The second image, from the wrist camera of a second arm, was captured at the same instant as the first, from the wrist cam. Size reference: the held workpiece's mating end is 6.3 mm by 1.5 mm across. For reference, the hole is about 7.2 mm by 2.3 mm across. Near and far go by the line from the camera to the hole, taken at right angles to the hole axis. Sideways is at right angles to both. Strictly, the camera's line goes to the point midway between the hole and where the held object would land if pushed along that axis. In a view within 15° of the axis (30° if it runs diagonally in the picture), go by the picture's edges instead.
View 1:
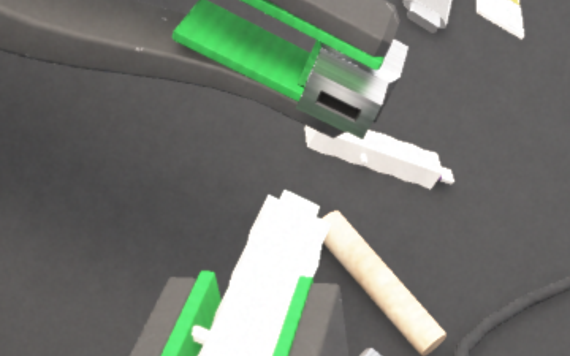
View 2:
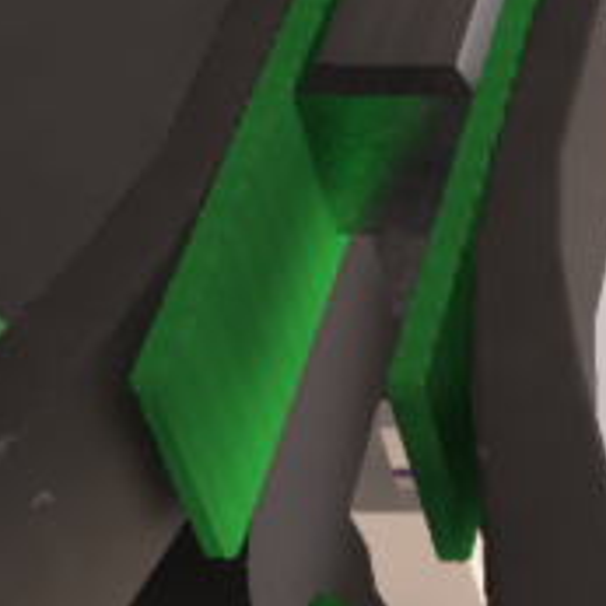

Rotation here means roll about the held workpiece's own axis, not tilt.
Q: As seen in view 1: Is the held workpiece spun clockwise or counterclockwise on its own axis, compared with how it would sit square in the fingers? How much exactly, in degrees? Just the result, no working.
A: clockwise, 29°
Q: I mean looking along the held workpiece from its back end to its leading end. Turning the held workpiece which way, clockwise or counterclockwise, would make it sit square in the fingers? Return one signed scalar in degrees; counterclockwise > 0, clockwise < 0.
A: +29
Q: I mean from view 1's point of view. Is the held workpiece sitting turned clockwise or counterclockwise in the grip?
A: clockwise
